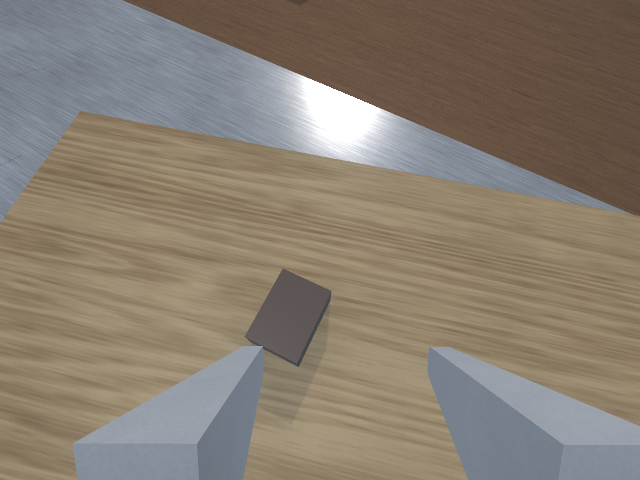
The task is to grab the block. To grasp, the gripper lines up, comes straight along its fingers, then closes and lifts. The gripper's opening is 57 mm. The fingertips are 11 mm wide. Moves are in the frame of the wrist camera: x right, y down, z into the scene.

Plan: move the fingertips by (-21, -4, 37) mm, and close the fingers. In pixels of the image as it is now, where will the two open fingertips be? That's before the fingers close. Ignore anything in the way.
(229, 320) and (355, 321)

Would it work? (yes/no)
yes

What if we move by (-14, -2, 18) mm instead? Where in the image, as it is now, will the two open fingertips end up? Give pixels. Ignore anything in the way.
(234, 338) and (377, 339)

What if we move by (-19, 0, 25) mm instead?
(229, 338) and (364, 338)

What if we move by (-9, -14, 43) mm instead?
(259, 297) and (380, 298)

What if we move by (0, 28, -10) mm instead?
(258, 459) and (438, 459)

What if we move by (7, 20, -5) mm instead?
(283, 422) and (454, 423)
